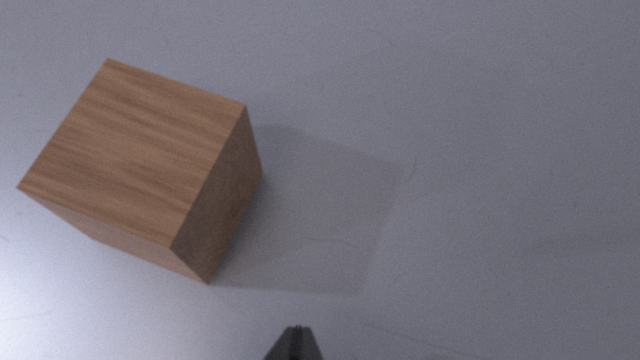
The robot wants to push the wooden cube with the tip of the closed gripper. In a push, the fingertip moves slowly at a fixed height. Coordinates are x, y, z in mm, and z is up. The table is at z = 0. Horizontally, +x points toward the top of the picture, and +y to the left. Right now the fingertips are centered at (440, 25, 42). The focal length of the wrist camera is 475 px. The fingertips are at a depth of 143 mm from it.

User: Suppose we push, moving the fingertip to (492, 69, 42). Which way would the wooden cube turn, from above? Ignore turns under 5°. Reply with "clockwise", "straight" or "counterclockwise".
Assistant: straight

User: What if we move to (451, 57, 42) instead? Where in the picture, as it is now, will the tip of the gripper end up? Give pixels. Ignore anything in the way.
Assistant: (195, 298)

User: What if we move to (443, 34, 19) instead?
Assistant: (276, 332)
